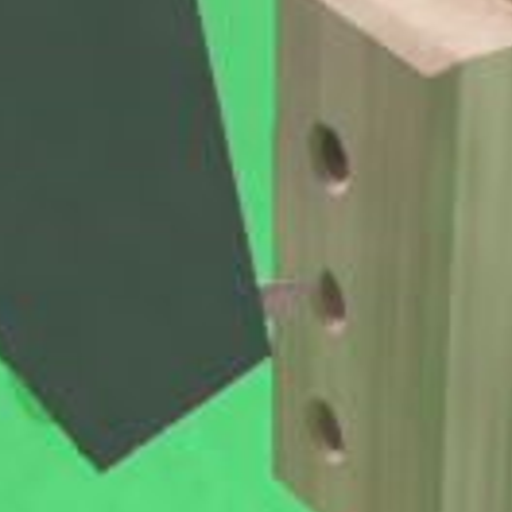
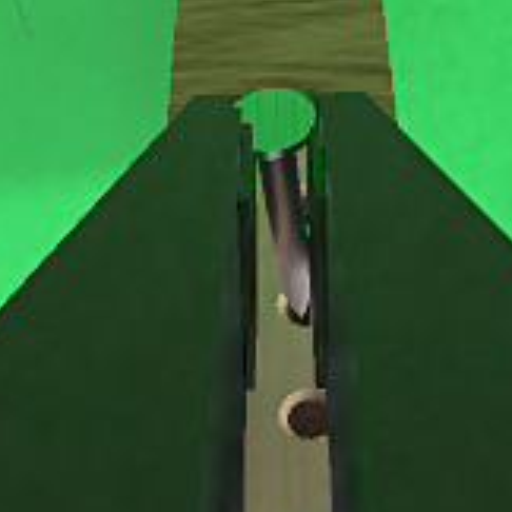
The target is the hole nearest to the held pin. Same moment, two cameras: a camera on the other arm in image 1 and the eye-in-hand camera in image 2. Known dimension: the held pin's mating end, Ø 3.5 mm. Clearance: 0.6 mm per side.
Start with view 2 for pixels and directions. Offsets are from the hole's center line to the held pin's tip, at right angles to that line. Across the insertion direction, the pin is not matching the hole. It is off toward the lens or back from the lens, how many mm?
Toward the lens, 2.4 mm.
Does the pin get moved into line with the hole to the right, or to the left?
right
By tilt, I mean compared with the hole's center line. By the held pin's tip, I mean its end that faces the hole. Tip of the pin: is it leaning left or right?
Right.
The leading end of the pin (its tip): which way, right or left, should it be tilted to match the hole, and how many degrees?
Left, 3°
